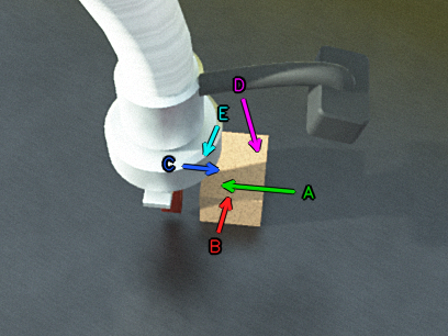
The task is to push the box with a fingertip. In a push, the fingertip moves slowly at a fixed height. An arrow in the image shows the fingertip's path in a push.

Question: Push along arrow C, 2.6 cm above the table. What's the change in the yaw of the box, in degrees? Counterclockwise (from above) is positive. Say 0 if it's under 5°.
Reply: 0
